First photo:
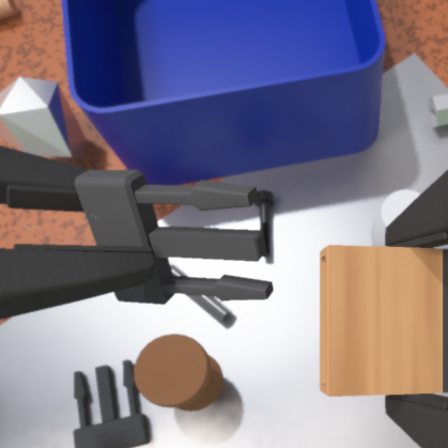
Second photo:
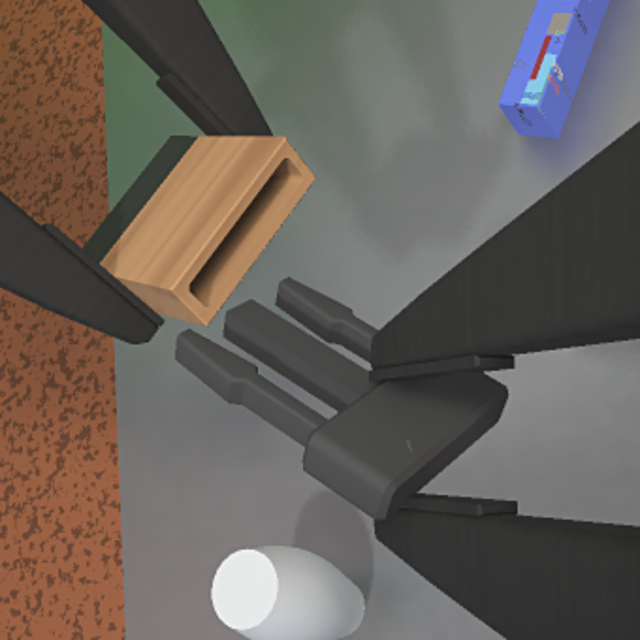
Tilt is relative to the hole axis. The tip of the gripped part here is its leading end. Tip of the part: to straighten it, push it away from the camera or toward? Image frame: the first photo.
Away
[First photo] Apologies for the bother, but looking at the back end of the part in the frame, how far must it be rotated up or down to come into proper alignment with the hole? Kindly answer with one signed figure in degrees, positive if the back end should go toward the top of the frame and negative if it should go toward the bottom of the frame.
-2°
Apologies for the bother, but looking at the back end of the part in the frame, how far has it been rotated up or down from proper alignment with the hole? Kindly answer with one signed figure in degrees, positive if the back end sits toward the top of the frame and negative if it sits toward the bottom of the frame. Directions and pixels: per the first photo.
+2°
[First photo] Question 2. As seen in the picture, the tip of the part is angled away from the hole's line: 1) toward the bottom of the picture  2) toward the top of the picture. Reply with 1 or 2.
1
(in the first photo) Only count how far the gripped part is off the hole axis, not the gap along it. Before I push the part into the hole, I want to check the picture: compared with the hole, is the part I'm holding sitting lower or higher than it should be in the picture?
higher
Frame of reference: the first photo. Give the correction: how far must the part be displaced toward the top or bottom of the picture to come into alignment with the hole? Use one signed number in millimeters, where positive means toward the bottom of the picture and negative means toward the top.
+19 mm
